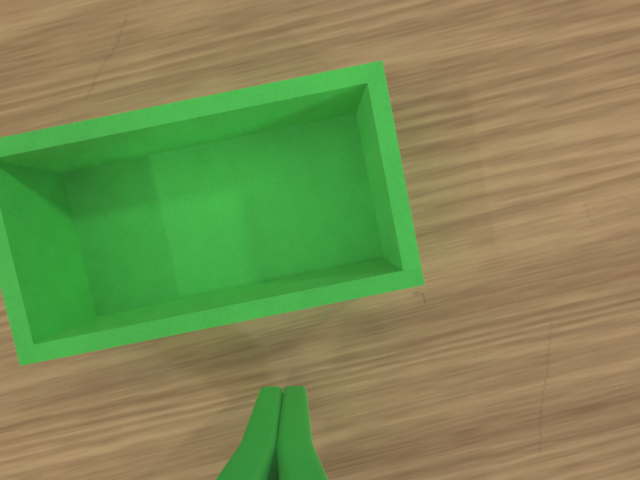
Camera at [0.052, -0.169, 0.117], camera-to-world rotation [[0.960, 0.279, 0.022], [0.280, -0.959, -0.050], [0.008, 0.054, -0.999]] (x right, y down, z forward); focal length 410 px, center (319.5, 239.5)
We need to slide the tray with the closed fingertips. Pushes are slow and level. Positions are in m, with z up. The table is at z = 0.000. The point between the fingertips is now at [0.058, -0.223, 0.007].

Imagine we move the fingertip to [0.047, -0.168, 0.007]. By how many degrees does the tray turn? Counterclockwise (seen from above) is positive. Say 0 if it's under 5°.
31

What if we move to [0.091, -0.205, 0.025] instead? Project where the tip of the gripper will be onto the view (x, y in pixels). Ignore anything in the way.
[436, 415]

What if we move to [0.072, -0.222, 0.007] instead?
[334, 422]
